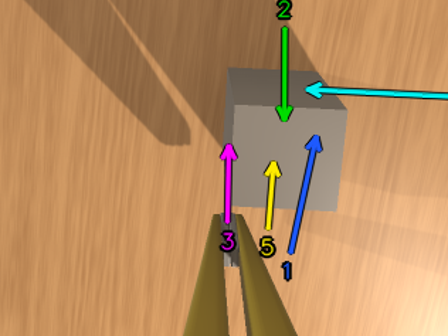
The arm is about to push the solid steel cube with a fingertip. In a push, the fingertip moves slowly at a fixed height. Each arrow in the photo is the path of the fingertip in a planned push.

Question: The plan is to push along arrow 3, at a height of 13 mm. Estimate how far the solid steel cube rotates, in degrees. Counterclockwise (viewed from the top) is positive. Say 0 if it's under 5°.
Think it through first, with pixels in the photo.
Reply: The push goes from [227, 221] to [228, 146].
In the photo, it goes mostly up.
The center of mass is at [276, 132]. Projected to the push's height, it's at [275, 128].
The push's line passes left of the center of mass.
Pushing up, left of the center of mass, turns it clockwise.
Answer: -21
